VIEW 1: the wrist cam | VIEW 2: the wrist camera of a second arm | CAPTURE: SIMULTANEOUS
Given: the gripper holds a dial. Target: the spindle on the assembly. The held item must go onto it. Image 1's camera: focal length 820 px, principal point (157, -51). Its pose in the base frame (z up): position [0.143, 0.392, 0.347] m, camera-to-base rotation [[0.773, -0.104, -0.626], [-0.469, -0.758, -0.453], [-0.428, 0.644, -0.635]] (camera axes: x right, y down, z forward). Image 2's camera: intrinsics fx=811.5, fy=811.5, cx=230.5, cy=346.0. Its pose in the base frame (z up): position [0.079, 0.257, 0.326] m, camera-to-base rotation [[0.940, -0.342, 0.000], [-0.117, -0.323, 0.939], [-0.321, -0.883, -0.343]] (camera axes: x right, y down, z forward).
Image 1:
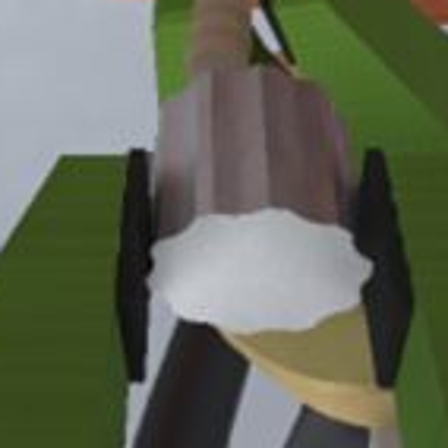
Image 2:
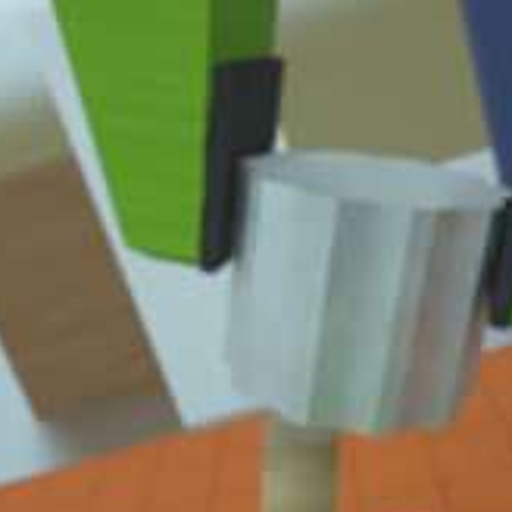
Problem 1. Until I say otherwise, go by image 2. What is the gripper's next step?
Swing the dial's tail end 5.8 degrees left, pivoting on its leading end. Shift the dial 4 mm left and 3 mm away from the camera. Then push it straight on.

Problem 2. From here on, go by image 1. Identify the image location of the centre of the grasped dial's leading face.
(249, 132)

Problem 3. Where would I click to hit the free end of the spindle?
(216, 71)

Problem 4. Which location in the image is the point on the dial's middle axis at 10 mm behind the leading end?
(253, 203)

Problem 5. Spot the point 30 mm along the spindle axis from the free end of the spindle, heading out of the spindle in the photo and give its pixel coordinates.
(191, 306)

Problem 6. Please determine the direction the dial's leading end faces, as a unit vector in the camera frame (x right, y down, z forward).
[0.05, -0.61, 0.79]

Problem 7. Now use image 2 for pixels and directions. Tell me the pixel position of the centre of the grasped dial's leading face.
(344, 375)

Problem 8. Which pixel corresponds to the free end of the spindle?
(301, 425)

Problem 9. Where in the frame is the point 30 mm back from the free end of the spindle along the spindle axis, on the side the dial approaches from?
(308, 120)

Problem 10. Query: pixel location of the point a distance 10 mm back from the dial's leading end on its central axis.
(360, 273)

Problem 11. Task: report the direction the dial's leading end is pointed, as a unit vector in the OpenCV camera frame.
[-0.09, 0.92, 0.39]

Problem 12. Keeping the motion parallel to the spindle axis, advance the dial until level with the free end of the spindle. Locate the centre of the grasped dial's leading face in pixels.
(341, 442)

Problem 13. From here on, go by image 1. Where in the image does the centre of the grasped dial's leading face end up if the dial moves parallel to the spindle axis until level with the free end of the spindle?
(252, 84)

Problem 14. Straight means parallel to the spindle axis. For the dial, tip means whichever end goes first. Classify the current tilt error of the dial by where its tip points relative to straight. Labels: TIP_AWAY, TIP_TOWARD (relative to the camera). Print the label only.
TIP_AWAY

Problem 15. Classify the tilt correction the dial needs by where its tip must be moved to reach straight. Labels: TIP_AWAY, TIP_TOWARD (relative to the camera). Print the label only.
TIP_TOWARD
